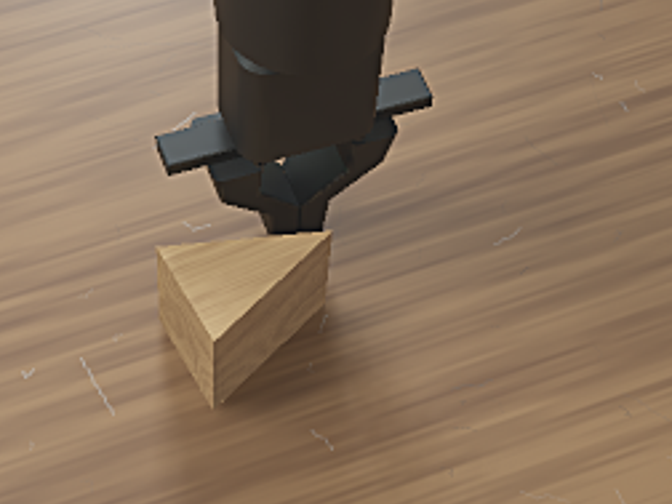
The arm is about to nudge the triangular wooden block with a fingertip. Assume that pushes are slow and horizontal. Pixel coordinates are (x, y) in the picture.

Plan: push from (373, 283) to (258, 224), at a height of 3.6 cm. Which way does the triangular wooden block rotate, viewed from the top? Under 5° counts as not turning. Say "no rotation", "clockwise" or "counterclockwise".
counterclockwise
